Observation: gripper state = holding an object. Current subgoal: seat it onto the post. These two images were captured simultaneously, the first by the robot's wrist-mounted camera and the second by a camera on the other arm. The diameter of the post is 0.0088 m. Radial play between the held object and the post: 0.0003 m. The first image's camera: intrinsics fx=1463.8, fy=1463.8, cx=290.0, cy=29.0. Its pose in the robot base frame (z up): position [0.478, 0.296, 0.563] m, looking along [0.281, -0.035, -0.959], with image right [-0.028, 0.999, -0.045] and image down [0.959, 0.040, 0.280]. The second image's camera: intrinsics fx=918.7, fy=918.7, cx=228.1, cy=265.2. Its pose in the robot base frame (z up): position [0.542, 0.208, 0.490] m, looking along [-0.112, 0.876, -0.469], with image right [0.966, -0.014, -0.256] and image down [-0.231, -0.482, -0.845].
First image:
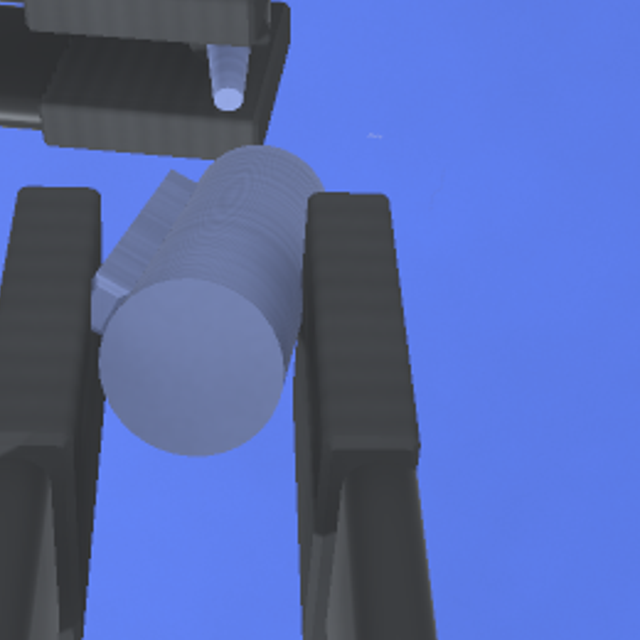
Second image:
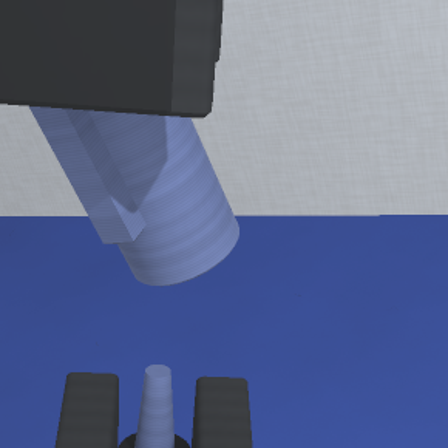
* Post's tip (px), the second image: [158, 370]
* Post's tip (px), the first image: [228, 99]
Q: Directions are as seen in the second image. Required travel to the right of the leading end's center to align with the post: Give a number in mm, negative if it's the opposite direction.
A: -2.3
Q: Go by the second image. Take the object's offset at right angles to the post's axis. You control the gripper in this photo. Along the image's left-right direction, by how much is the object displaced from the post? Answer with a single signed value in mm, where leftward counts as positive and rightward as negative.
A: -2.3 mm
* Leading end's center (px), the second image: [186, 251]
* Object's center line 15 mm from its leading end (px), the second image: [123, 122]
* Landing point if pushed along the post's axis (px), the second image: [181, 358]
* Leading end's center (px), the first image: [261, 210]
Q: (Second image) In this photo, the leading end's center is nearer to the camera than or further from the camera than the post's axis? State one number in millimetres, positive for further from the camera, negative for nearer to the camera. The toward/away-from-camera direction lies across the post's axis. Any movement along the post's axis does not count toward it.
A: 2.7
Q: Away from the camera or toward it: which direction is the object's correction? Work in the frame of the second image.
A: Toward the camera.
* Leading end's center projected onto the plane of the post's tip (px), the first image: [259, 119]
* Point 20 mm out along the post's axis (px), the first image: [227, 254]
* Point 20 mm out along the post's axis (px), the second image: [165, 187]
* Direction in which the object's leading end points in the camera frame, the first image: [0.11, -0.17, 0.98]
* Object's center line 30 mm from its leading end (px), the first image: [201, 344]
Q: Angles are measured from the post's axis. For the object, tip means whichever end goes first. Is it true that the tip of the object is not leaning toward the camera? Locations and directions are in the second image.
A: Yes
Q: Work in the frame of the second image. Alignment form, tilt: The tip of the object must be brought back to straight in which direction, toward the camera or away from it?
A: The tip must be brought back 9° toward the camera.
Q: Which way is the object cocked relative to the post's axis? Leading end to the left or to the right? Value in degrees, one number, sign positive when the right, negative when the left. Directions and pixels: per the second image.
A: 25
